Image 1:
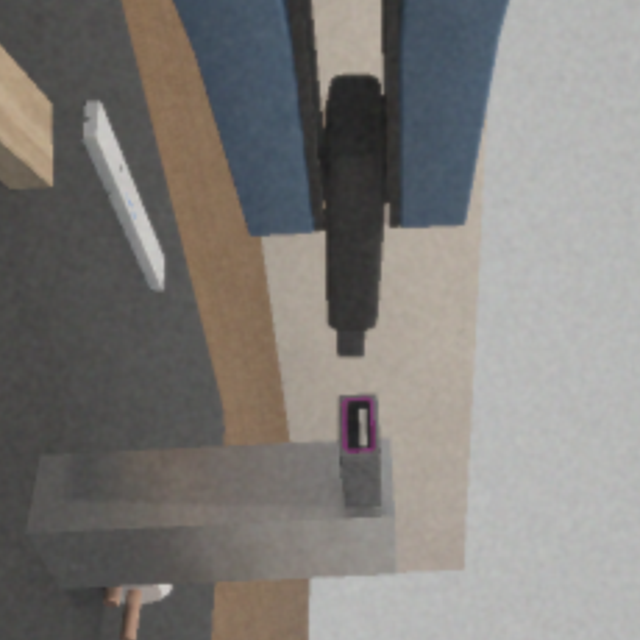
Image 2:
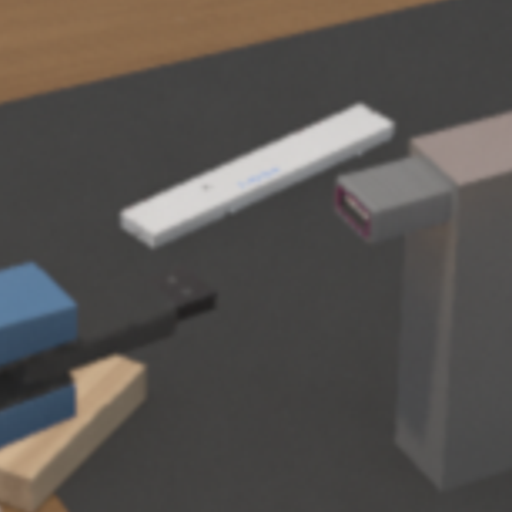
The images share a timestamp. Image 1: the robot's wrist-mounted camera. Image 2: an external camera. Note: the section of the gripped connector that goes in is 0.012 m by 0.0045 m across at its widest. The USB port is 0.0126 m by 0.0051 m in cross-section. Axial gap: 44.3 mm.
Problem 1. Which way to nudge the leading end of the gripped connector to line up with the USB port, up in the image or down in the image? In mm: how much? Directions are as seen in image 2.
7 mm up
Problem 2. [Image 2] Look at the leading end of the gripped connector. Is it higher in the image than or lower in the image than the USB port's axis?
lower
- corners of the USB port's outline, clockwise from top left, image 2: (339, 187), (367, 214), (366, 234), (338, 207)
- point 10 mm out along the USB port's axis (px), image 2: (314, 221)
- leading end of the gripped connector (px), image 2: (200, 287)
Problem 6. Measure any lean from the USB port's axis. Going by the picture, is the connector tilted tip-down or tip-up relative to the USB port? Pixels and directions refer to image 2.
tip-up
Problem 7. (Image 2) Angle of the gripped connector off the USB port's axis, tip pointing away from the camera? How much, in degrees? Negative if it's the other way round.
10
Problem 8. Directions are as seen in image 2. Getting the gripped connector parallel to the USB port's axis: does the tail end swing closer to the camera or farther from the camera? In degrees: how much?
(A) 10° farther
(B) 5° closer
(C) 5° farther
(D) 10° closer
A
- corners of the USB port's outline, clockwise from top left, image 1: (345, 401), (369, 400), (371, 448), (347, 449)
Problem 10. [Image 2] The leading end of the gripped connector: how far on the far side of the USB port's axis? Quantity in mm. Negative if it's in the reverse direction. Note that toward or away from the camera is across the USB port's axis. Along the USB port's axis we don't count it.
-9
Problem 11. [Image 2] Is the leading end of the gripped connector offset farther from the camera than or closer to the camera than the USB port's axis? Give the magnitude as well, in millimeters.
9 mm closer
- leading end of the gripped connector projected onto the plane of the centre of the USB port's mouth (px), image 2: (379, 236)
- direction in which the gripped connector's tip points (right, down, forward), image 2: [0.78, -0.22, 0.58]
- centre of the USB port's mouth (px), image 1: (358, 424)
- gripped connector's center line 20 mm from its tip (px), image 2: (124, 314)
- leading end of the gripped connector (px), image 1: (350, 327)
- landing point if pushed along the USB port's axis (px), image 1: (360, 470)
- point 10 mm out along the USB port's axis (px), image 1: (356, 396)
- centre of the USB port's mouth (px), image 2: (353, 210)
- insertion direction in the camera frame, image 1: [0.07, 0.59, 0.80]
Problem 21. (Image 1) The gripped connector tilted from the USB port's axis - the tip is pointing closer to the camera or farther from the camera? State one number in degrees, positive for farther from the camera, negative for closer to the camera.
10
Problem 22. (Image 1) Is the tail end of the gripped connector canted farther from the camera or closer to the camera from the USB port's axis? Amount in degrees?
10° closer
